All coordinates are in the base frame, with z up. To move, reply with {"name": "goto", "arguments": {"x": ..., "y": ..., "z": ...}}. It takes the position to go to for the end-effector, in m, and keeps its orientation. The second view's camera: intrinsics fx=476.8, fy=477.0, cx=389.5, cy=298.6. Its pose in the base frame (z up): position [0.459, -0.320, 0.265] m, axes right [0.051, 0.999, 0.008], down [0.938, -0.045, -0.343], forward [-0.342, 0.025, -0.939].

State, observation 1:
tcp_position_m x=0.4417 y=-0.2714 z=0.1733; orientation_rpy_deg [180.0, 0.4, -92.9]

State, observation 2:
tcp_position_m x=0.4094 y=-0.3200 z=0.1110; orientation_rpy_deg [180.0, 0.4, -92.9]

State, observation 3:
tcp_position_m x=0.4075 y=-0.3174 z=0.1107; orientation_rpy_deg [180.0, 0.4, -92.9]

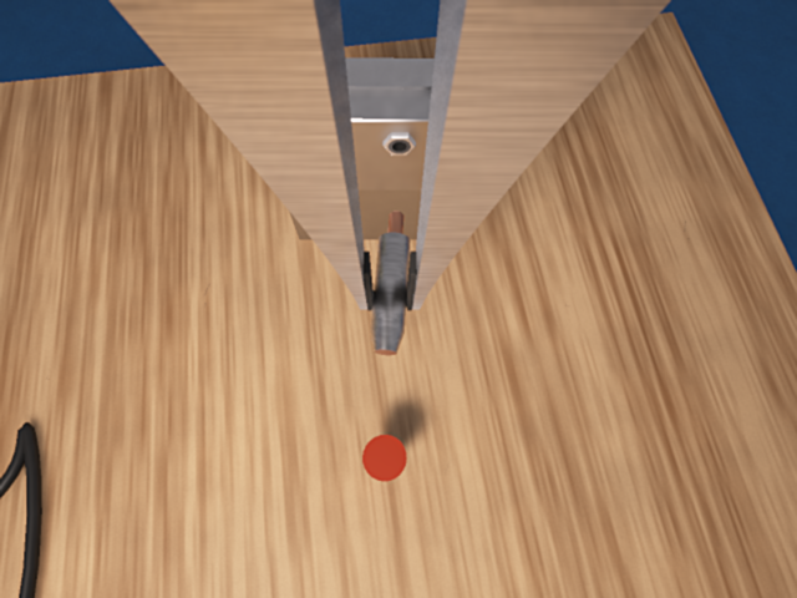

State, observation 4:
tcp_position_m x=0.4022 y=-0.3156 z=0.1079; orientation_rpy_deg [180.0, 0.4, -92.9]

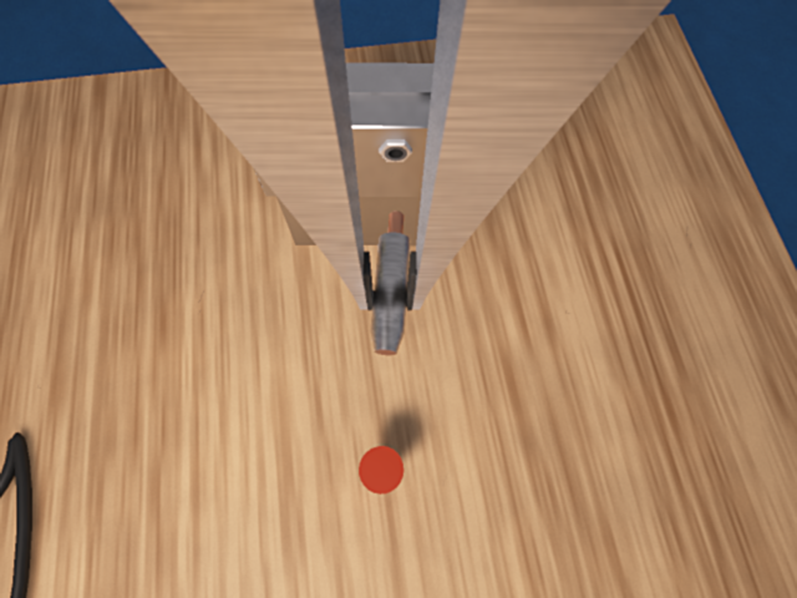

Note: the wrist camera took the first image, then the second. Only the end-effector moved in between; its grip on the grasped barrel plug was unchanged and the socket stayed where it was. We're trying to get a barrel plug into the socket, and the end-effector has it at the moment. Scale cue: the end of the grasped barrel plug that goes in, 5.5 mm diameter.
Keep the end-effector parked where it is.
{"name": "goto", "arguments": {"x": 0.4022, "y": -0.3156, "z": 0.1079}}
